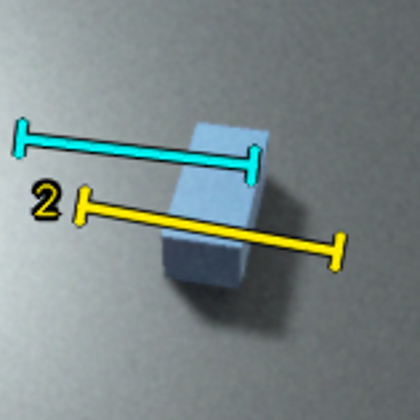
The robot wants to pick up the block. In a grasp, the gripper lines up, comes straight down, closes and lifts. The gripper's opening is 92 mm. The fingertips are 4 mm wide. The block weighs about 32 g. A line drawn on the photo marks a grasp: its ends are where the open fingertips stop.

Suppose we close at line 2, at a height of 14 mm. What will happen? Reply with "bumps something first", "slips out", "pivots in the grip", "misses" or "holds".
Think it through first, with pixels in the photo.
Open fingertips: [82, 206] and [337, 251]
Way in: clear.
The fingers overlap it by 7 mm from their tips.
Width at the pads: 26 mm
Once gripped, the pads press on it head-on.
Weight: about 32 g
Center of mass: [217, 202], 17 mm horizontally from the middle of where it's gripped
The pads can hold that.
Answer: holds
